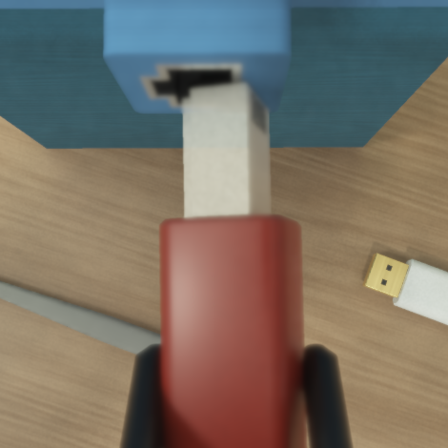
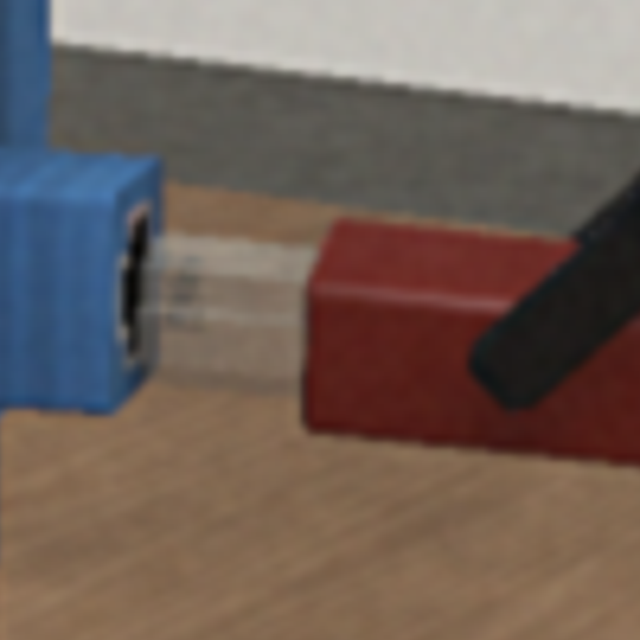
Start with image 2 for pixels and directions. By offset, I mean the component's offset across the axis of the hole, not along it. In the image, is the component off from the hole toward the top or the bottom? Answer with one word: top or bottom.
bottom
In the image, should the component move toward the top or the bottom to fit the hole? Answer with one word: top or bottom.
top
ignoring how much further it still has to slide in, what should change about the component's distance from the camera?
make it closer
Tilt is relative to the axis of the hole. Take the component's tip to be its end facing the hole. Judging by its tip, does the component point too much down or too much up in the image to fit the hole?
up
